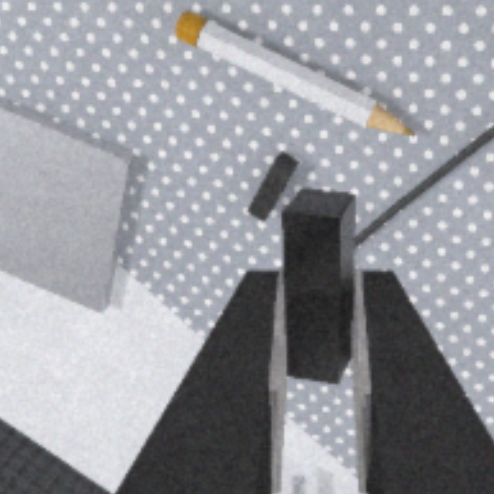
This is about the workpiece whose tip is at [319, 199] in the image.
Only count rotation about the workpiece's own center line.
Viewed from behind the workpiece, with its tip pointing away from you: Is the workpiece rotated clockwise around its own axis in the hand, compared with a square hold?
no
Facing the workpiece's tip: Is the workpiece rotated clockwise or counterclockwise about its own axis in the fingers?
clockwise
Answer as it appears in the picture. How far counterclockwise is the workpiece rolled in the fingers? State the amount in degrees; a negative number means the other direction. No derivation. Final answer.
-16
